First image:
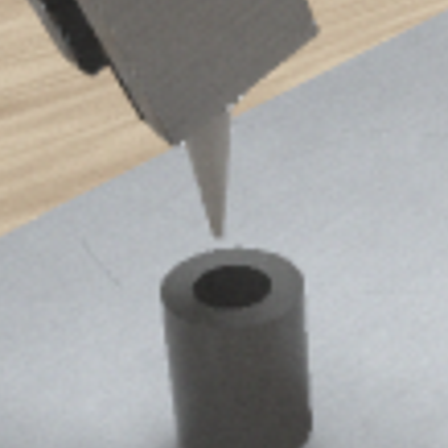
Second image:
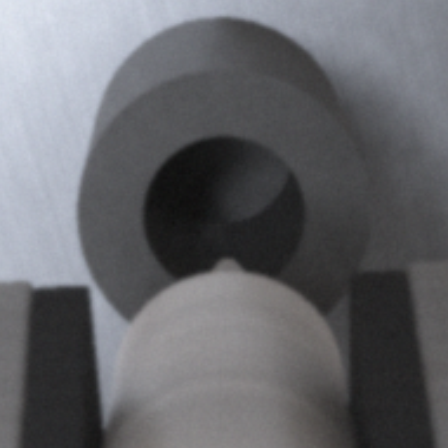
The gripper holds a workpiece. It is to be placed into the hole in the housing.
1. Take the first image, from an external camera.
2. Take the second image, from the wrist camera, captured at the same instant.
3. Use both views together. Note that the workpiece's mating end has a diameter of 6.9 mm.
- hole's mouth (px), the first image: (232, 286)
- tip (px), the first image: (218, 236)
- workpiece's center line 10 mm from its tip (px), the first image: (209, 158)
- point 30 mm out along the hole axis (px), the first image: (212, 49)
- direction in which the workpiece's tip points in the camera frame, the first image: [0.04, 0.74, 0.67]
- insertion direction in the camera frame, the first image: [0.02, 0.74, 0.67]
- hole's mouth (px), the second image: (224, 216)
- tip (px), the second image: (227, 270)
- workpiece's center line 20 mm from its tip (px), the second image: (228, 392)
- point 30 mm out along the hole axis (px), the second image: (233, 377)
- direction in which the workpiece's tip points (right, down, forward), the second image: [0.02, -0.33, 0.94]
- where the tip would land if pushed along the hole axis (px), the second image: (225, 237)
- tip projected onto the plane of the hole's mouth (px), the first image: (223, 290)
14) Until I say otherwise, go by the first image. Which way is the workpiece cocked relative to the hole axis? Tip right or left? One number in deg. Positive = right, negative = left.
1
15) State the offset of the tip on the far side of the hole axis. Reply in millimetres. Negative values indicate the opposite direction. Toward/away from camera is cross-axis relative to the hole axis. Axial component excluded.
-0.6
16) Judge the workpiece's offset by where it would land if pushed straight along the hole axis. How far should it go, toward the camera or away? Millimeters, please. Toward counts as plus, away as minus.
-0.6 mm
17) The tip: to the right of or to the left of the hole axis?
left
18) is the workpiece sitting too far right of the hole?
no
